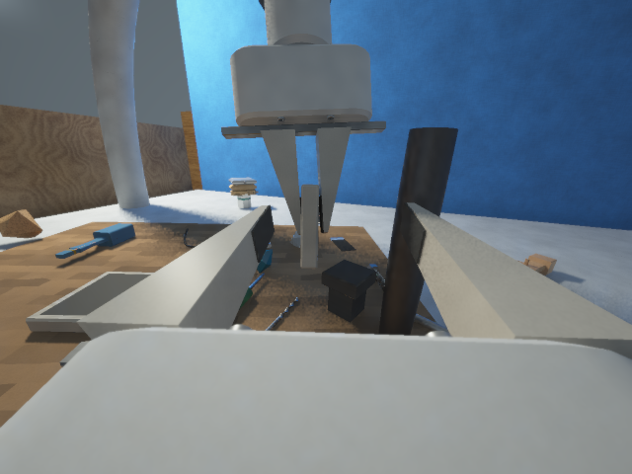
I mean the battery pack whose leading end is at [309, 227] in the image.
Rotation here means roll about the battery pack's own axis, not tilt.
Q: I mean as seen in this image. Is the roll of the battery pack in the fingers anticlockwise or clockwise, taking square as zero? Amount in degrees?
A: 5° clockwise

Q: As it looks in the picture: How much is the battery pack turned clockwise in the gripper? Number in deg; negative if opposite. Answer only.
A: 5

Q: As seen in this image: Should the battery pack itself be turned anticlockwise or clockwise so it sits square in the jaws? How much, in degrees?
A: 5° anticlockwise
